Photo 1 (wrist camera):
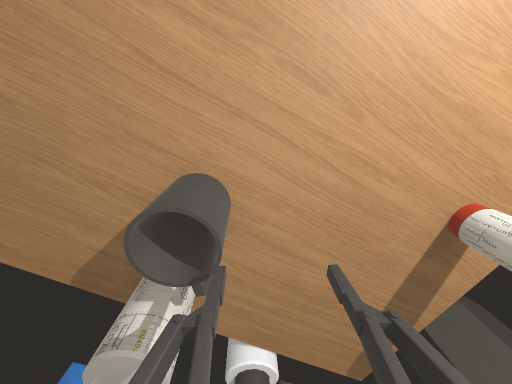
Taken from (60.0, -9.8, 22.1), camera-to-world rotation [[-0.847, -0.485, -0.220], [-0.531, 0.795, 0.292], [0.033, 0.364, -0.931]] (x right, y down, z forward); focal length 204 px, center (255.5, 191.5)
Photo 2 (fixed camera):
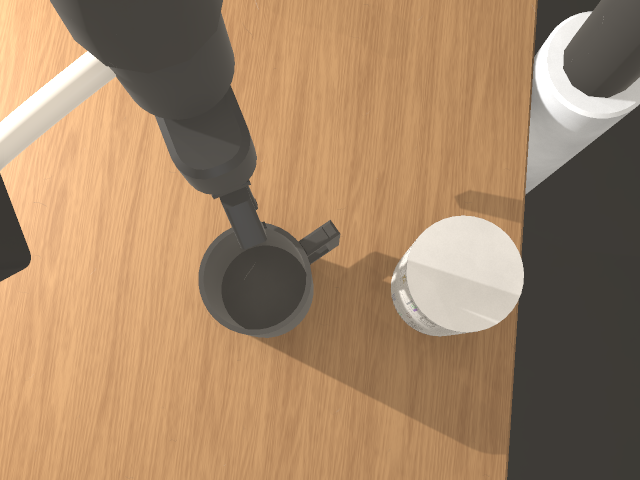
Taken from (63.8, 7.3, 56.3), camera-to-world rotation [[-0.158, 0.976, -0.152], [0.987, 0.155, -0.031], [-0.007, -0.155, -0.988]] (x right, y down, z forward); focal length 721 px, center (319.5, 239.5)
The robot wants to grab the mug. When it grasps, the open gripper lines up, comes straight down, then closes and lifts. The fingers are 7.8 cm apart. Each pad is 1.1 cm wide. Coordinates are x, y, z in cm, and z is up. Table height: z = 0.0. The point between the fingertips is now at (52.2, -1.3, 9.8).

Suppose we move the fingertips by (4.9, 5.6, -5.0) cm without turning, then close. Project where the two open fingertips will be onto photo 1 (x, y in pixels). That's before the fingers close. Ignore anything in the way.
(162, 254) and (239, 253)

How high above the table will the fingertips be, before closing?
4.8 cm

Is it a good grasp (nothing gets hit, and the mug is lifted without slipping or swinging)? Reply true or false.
true
